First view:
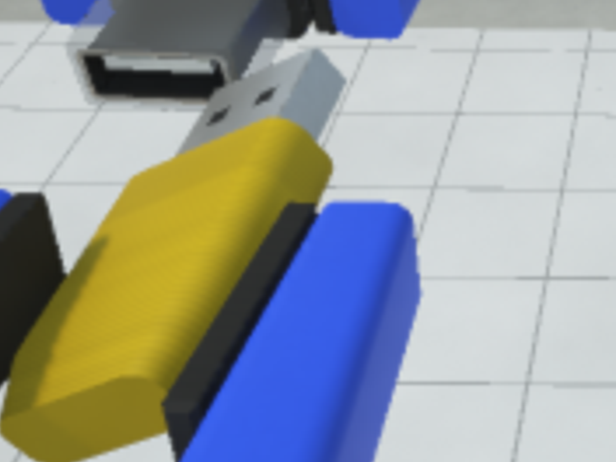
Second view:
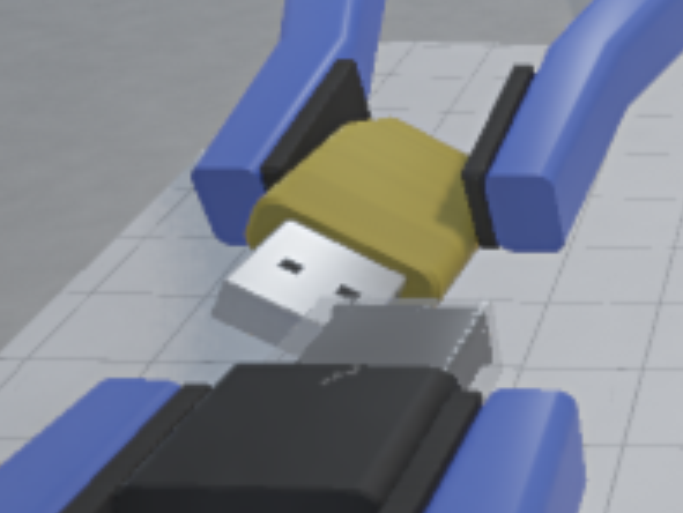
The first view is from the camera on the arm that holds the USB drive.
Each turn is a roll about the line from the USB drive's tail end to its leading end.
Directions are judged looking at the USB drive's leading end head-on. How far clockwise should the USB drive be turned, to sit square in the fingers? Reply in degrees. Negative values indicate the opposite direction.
-29
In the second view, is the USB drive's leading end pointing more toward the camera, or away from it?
Toward
